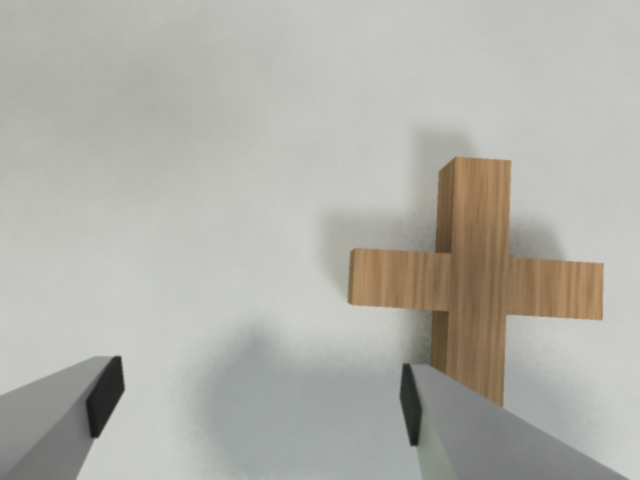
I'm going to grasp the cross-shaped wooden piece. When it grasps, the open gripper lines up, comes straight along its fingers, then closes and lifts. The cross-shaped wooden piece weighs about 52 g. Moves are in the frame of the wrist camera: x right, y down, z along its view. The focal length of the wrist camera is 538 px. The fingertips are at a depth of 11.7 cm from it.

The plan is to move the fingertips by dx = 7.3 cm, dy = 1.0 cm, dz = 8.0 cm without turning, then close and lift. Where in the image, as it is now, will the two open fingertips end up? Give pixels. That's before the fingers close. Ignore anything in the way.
(403, 346) and (566, 350)

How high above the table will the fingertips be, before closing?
2.2 cm

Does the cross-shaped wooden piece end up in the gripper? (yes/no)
yes

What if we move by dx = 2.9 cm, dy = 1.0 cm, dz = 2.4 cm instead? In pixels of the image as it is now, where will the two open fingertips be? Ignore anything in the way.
(267, 388) and (495, 394)

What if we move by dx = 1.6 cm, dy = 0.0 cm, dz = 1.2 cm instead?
(210, 359) and (459, 366)

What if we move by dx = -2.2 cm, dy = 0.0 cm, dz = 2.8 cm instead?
(81, 346) and (304, 352)

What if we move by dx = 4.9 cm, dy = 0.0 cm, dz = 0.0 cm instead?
(350, 372) and (625, 379)
